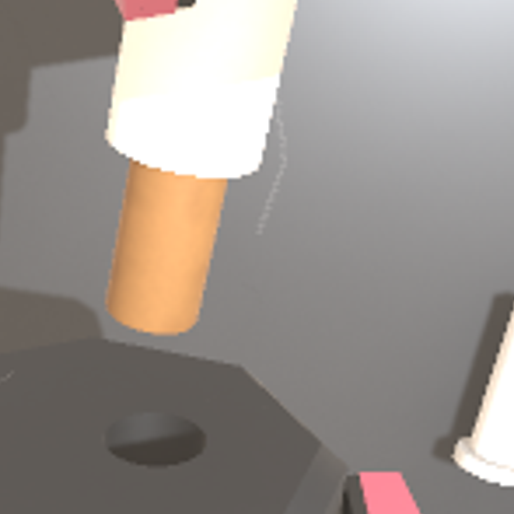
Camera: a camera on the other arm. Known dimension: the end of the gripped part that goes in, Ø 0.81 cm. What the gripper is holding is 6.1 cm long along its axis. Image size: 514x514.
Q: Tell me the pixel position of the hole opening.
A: (155, 438)
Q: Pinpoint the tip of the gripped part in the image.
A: (150, 313)
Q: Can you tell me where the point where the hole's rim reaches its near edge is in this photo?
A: (154, 466)
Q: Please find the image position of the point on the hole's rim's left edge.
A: (103, 437)
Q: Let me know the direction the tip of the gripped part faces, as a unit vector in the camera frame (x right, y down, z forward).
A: [-0.16, 0.83, 0.54]
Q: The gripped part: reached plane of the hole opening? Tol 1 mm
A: No
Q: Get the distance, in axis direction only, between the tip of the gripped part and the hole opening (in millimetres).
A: 11.1 mm
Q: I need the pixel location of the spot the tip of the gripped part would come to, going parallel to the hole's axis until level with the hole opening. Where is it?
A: (147, 424)
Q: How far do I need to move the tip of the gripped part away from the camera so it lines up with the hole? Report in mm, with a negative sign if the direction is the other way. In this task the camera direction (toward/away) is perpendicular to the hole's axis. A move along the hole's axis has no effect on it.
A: -2.4
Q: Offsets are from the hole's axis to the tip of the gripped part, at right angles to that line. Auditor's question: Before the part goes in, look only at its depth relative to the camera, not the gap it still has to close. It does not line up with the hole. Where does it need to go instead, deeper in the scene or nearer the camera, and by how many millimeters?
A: Nearer the camera, 2.4 mm
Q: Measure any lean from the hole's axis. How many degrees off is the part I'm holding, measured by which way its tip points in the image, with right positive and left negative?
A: -9°
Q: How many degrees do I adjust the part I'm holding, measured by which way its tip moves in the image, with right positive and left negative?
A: 9°
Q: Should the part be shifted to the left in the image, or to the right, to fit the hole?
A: It should be shifted to the right.
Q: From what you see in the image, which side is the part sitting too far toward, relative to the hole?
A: The left
